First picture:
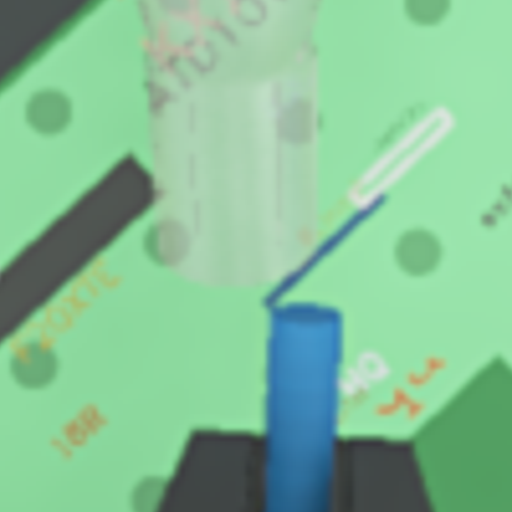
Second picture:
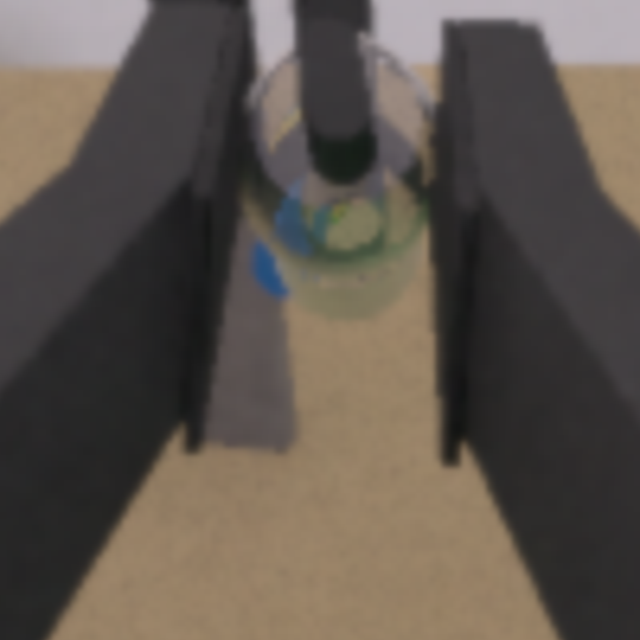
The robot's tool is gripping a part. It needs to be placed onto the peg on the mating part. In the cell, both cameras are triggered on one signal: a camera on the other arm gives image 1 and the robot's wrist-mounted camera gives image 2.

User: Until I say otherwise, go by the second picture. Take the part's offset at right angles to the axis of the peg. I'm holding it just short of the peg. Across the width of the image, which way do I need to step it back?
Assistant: To the left.

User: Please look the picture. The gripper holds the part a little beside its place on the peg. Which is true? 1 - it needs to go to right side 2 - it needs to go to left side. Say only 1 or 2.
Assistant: 2

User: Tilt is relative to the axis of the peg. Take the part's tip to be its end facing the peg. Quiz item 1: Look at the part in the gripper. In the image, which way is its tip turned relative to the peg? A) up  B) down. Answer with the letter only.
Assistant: B

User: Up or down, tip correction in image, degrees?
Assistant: Up 20°

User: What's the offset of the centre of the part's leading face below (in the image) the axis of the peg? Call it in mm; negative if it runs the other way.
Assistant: -3.8

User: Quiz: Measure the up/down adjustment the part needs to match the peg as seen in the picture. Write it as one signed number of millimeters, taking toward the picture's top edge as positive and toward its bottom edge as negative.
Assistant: -3.8 mm
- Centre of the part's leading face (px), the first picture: (238, 243)
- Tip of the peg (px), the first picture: (306, 313)
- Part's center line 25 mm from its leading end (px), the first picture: (231, 33)
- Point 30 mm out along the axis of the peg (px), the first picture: (319, 47)
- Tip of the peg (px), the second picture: (287, 259)
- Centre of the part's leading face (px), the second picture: (348, 238)
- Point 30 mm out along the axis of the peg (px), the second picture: (271, 319)
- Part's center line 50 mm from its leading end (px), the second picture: (337, 124)
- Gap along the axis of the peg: 8.3 mm
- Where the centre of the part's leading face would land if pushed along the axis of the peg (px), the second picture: (349, 225)
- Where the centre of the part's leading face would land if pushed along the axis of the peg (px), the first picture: (235, 317)
